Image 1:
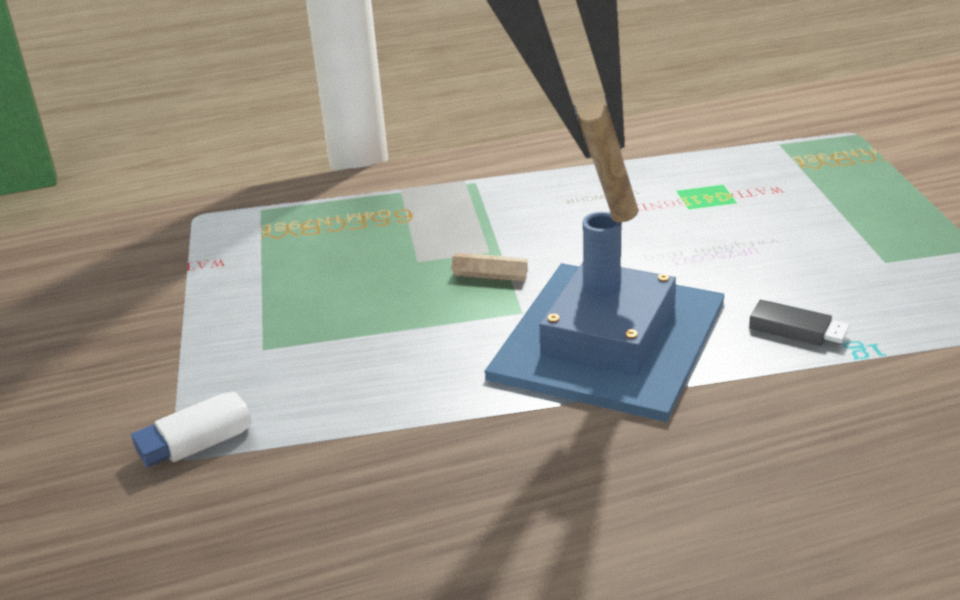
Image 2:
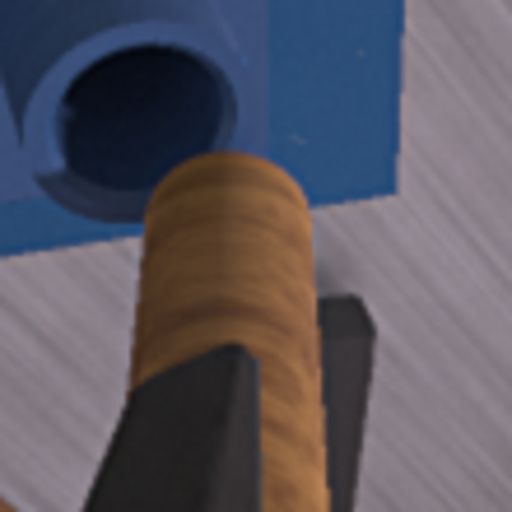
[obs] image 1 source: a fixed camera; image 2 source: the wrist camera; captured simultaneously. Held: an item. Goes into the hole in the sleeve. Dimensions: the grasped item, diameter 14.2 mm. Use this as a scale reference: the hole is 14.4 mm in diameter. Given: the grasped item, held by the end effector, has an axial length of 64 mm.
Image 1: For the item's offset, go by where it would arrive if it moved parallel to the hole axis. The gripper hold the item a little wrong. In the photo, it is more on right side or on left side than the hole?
Right side
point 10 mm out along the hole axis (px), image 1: (602, 203)
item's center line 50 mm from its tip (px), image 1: (600, 135)
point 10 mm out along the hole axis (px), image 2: (168, 194)
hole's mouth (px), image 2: (141, 125)
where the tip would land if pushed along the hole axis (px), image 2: (222, 209)
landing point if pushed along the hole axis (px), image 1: (625, 217)
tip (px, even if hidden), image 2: (228, 223)
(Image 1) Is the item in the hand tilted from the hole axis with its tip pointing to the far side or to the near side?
far side
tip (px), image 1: (625, 214)
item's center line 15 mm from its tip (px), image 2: (226, 307)
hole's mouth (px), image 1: (602, 221)
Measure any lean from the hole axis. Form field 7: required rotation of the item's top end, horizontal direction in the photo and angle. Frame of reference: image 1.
Right, 14.7°
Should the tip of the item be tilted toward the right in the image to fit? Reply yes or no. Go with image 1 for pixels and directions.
no
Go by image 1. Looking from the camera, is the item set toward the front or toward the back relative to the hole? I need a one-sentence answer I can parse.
It is set toward the back.
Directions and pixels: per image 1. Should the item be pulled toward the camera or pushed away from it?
pulled
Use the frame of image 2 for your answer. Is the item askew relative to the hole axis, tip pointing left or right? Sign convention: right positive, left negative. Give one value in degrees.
10.6
